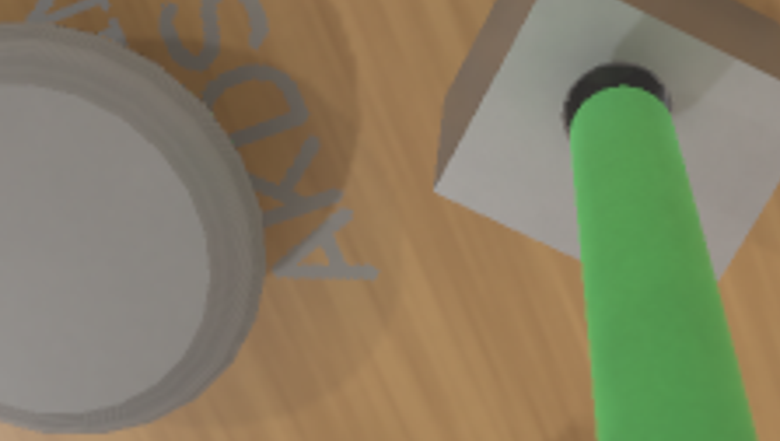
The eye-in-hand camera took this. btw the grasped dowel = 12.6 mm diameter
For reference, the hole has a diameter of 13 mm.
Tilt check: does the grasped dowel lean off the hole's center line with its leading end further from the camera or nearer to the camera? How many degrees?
0 deg
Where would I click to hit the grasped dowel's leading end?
(622,136)
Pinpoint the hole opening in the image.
(618,115)
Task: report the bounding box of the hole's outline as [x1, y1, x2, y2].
[566, 65, 669, 163]
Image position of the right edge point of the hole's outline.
(669,104)
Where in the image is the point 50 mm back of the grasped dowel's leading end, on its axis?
(658,333)
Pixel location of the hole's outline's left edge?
(566,125)
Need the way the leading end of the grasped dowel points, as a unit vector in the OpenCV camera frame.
[0.06, -0.28, 0.96]
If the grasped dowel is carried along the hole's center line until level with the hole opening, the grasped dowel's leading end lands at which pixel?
(618,115)
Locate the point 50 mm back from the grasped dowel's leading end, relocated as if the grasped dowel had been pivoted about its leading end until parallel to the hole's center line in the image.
(659,332)
